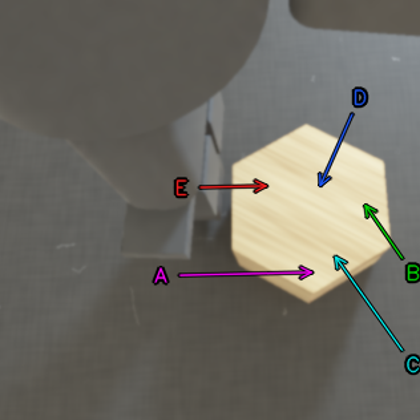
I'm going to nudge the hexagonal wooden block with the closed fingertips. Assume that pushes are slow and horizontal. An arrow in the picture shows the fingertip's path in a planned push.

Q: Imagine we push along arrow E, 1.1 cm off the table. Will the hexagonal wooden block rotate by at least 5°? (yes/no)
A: yes
